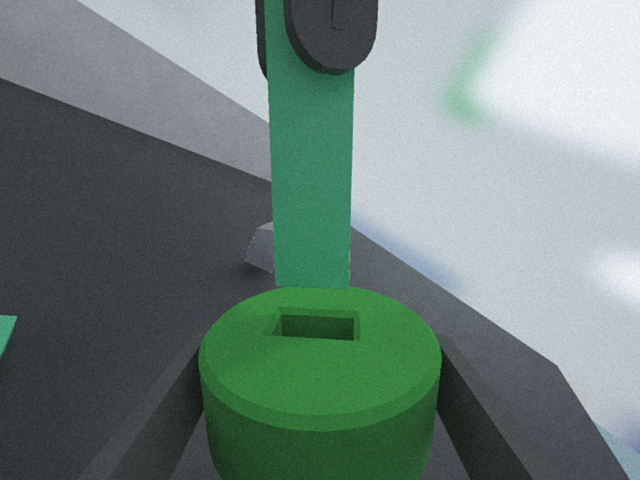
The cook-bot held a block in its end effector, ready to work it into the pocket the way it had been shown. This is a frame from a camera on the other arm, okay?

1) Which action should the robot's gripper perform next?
It's lined up and straight, so slide it straight in.
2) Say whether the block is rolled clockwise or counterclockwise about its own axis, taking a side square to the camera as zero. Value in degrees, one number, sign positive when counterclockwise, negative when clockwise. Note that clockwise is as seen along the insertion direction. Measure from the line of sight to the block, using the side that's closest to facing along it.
-7.9
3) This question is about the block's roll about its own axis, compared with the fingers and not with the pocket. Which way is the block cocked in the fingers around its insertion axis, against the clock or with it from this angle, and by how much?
With the clock, 32.0°
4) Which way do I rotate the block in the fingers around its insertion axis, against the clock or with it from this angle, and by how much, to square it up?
Against the clock, 32.0°
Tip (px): (314,281)
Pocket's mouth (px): (314,322)
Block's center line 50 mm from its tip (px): (313,120)
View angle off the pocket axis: 60.1°
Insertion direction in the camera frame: [0.00, 0.97, 0.24]
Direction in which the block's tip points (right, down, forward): [0.00, 0.97, 0.24]
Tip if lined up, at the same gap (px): (314,281)
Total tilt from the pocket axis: 0.1°
